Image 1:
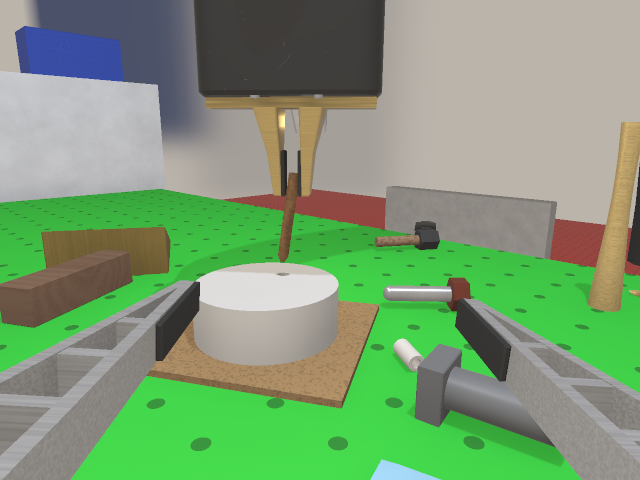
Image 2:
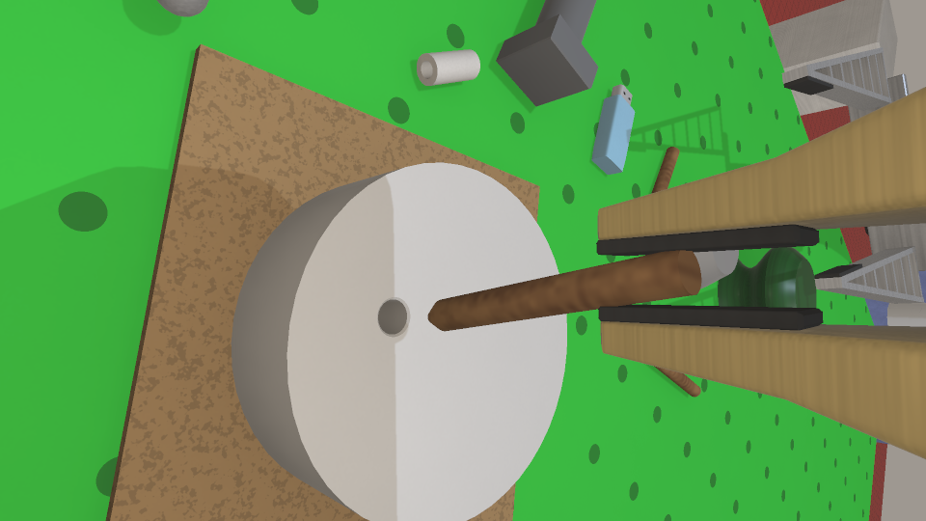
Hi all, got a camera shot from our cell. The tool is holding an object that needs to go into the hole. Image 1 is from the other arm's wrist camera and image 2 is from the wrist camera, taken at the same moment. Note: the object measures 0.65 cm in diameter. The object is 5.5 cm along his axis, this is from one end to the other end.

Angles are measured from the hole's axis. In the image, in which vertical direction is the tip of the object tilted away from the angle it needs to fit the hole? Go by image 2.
Down
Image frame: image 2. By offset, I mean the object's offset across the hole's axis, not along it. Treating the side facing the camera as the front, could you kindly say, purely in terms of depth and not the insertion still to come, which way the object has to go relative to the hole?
Toward the front
